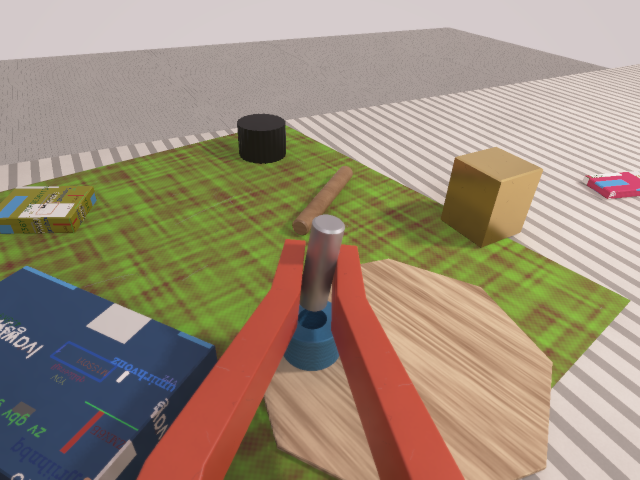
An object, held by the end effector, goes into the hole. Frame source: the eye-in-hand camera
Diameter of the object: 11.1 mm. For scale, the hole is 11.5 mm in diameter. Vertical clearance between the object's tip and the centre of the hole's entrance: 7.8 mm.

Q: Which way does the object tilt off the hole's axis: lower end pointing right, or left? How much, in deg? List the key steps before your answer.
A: Lower end at (312, 302)
30 mm back along its center line: (325, 239)
If it were straight, that would be at (314, 237)
The difference has a component of 11.1 px right
At about 2.93 px/mm, that's 11.1 / 2.93 = 3.8 mm
Its tail end leans asin(3.8 / 30) = 7° that way, so its lower end points left
So: left, 7 degrees
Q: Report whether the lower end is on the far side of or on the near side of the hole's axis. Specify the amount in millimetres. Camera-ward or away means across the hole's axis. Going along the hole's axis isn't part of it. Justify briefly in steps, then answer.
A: Lower end at (312, 302), hole at (312, 318)
Gap along the axis ≈ 7.8 mm
Pushed straight in, it lands at (311, 317)
Its miss has a component of 1.3 px to the far side
Scale that way ≈ 1.85 px/mm
Offset = 1.3 / 1.85 = 0.7 mm
So: far side, 0.7 mm
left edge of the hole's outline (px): (297, 317)
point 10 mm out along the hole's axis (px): (313, 299)
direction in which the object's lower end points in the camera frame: [-0.16, 0.80, 0.57]
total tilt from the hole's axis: 7 degrees
